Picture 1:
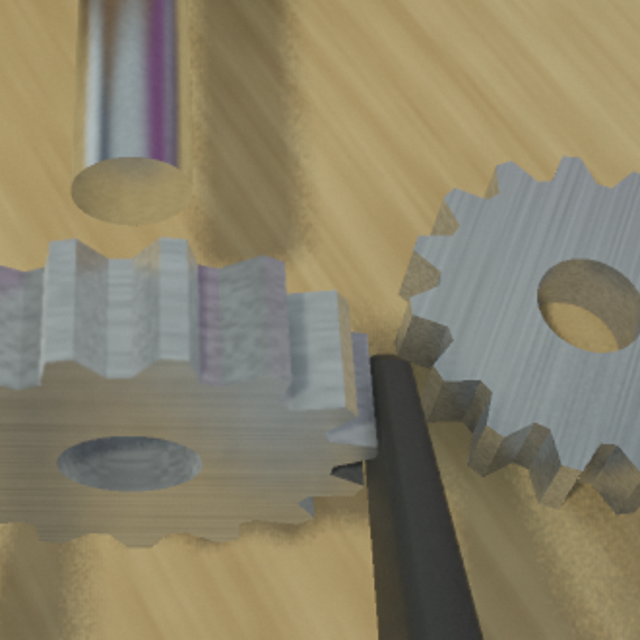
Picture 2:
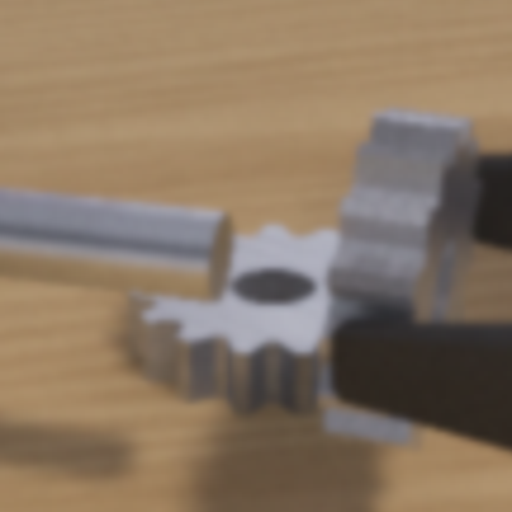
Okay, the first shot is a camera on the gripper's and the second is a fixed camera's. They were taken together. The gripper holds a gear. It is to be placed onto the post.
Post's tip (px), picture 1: (131, 192)
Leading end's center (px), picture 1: (130, 353)
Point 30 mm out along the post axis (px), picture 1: (129, 514)
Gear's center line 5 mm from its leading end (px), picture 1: (130, 410)
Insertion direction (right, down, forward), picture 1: [0.01, -0.78, 0.63]
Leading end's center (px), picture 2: (359, 272)
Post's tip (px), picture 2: (221, 258)
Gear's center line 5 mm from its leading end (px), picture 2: (403, 279)
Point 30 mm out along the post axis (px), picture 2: (480, 288)
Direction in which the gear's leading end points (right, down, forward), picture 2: [-0.90, -0.15, 0.41]
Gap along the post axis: 16.2 mm
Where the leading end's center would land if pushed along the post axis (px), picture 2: (221, 256)
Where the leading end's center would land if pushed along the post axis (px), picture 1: (131, 191)
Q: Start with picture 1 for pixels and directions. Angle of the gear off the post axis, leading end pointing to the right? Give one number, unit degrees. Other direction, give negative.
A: 0
